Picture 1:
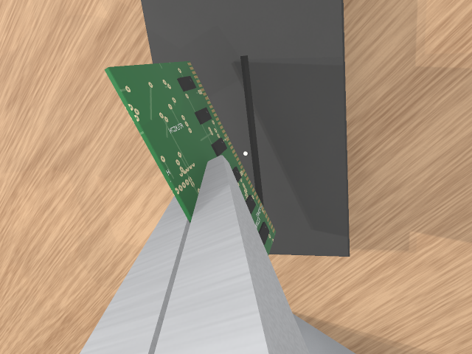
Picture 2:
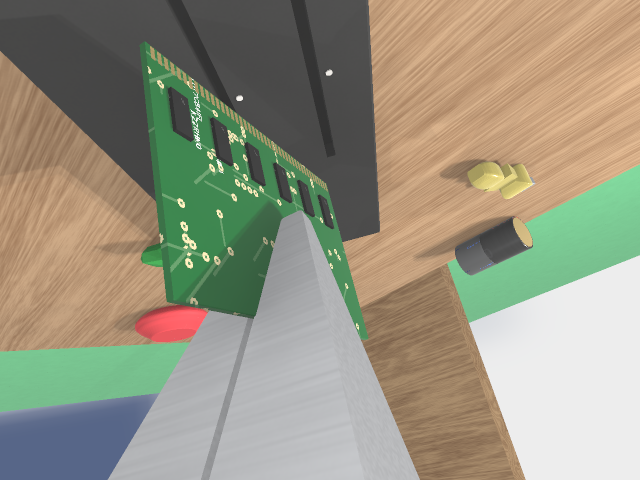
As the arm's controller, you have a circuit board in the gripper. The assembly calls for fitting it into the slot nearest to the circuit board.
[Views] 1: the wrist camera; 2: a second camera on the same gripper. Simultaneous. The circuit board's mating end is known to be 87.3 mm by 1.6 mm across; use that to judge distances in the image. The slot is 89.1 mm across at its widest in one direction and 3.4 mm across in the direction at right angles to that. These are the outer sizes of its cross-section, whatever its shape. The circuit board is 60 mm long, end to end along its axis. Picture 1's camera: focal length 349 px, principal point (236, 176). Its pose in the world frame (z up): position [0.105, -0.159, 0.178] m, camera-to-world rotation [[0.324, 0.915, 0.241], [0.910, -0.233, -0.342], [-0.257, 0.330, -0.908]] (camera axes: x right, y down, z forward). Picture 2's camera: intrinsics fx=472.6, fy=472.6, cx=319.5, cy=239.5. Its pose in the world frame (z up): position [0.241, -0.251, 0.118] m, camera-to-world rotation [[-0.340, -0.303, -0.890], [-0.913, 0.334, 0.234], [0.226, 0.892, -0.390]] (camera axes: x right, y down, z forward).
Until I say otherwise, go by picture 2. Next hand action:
Turn the circuit board 20° clockwise, as seen from its rear end. Move the circuit board 8 mm left and 3 mm to the near side. Then guide it straight in.

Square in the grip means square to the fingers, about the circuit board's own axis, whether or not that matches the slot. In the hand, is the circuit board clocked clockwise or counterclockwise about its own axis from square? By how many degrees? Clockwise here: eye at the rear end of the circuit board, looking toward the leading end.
clockwise, 1°
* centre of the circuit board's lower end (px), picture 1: (233, 151)
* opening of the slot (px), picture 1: (254, 152)
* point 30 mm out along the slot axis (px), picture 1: (239, 172)
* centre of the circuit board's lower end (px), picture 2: (257, 131)
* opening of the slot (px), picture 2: (224, 101)
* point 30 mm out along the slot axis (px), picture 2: (241, 187)
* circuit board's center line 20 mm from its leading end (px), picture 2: (269, 189)
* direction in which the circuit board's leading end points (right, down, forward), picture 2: [-0.23, -0.89, 0.39]
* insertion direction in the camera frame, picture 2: [-0.23, -0.89, 0.39]
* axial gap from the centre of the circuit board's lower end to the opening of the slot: 11 mm
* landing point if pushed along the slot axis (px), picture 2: (251, 103)
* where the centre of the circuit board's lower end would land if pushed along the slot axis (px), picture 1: (239, 145)
